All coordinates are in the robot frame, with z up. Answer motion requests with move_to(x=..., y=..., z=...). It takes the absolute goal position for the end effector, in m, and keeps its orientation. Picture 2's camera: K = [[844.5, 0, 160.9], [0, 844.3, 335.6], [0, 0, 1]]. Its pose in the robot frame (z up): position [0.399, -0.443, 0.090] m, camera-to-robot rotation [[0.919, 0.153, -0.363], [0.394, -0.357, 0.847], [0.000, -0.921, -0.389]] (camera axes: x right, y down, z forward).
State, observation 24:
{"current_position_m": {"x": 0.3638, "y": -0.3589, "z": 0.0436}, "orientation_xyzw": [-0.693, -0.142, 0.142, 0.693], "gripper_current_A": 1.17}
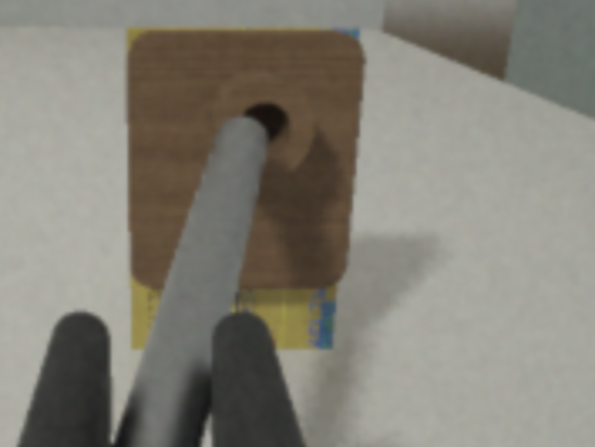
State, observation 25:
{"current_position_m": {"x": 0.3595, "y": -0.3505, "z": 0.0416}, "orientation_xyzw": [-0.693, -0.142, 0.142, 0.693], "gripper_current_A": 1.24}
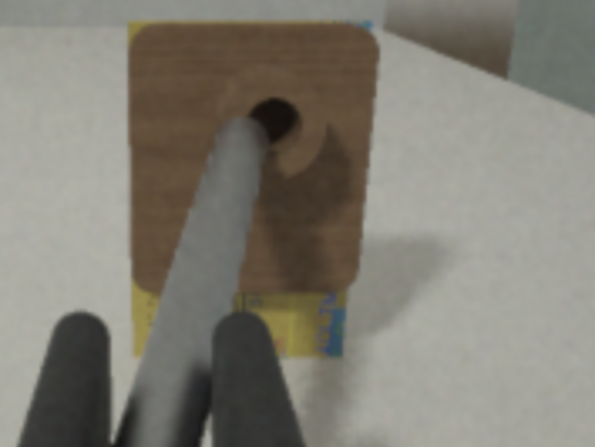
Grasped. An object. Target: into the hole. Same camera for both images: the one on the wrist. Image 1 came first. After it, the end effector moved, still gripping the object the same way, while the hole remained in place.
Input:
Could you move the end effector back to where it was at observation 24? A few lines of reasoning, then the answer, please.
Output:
Now at {"x": 0.3595, "y": -0.3505, "z": 0.0416}
Move by {"x": 0.0043, "y": -0.0084, "z": 0.0020}
x: 0.3595 + 0.0043 = 0.3638
y: -0.3505 - 0.0084 = -0.3589
z: 0.0416 + 0.0020 = 0.0436
Answer: move_to(x=0.3638, y=-0.3589, z=0.0436)

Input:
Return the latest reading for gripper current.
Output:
1.24 A
